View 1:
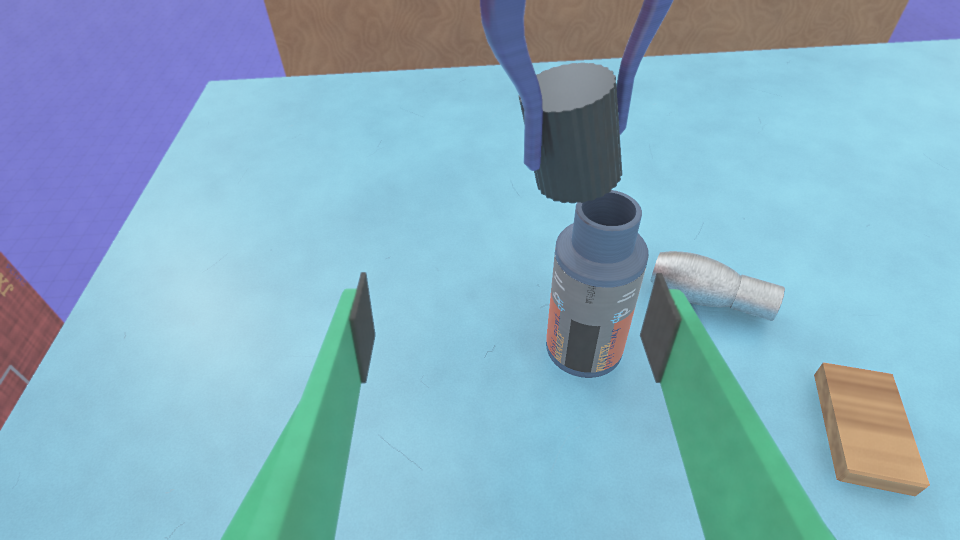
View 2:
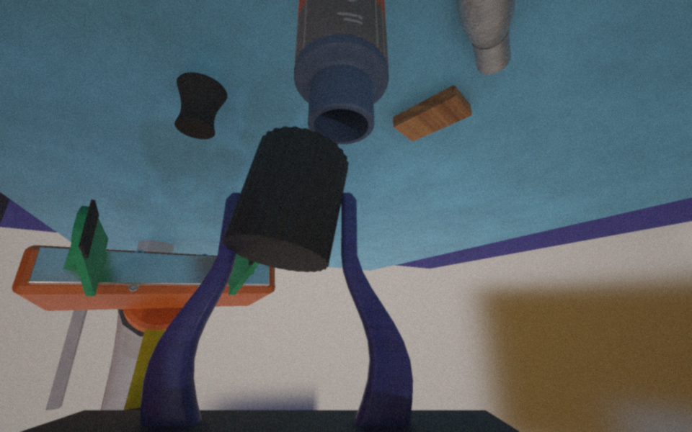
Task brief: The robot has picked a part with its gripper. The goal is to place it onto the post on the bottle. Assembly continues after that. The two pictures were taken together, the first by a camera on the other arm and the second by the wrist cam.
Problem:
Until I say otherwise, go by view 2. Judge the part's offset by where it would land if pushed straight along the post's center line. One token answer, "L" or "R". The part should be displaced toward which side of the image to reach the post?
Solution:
R
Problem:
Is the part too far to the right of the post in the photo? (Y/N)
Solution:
N
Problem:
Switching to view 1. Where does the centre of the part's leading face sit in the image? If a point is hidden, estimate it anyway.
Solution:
[578, 176]
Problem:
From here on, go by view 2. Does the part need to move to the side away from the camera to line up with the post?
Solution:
Yes
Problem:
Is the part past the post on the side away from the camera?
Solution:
No
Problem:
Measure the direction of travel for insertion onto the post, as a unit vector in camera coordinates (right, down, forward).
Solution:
[0.00, -0.95, 0.32]
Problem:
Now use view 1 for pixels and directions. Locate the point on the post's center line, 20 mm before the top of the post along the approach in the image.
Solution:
[617, 158]
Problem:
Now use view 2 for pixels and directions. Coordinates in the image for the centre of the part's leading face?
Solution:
[304, 158]
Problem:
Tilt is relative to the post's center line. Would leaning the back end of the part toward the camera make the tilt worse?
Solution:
Yes
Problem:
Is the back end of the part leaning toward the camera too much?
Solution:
Yes
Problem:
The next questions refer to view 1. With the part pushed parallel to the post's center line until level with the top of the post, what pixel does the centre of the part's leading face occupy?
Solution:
[574, 212]
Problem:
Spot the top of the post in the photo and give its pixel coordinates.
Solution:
[608, 208]
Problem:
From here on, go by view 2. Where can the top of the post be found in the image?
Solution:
[341, 126]
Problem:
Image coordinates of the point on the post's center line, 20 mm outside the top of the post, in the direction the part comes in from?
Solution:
[340, 181]
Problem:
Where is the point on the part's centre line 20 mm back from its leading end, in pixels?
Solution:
[287, 217]
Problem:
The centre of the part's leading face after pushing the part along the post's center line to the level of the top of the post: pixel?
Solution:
[306, 117]
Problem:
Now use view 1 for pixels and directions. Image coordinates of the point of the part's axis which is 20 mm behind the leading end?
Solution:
[571, 120]
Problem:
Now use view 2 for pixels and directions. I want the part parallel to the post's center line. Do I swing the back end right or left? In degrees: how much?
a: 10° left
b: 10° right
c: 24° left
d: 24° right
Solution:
b
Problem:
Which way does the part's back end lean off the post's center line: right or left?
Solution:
Left
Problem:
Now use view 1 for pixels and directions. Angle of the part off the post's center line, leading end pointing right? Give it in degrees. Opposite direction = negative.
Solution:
12
